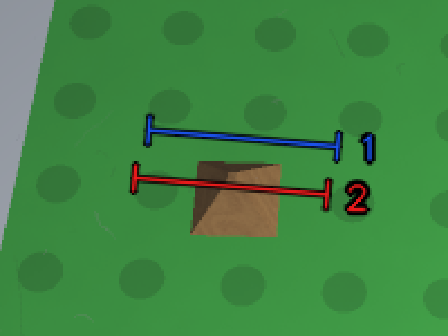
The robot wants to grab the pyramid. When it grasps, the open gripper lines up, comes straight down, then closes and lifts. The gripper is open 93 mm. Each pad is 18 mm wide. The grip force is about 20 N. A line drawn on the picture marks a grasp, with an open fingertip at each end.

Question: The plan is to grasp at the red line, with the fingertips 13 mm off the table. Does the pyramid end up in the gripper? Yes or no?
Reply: No
